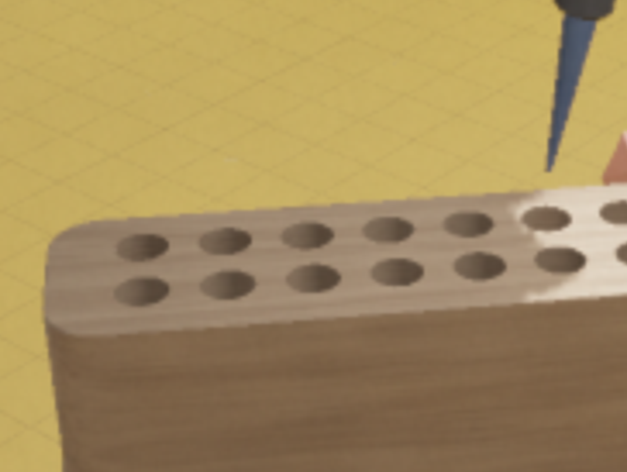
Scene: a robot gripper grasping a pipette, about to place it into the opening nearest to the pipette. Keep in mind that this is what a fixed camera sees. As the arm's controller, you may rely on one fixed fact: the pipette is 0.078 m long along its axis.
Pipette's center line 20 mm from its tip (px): (569, 69)
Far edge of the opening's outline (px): (546, 205)
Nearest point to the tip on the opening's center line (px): (547, 172)
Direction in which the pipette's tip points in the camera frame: [-0.20, 0.86, 0.47]
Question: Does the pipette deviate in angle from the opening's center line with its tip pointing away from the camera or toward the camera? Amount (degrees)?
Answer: 3 degrees toward
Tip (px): (548, 170)
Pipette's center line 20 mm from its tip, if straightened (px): (550, 70)
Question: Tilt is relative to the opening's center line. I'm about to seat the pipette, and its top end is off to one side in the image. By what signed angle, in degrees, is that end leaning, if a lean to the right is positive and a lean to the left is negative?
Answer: 9°
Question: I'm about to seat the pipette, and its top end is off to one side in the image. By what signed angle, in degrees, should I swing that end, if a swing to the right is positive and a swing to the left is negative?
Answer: -9°
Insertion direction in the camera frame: [-0.03, 0.85, 0.53]
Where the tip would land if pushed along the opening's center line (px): (547, 217)
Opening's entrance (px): (546, 218)
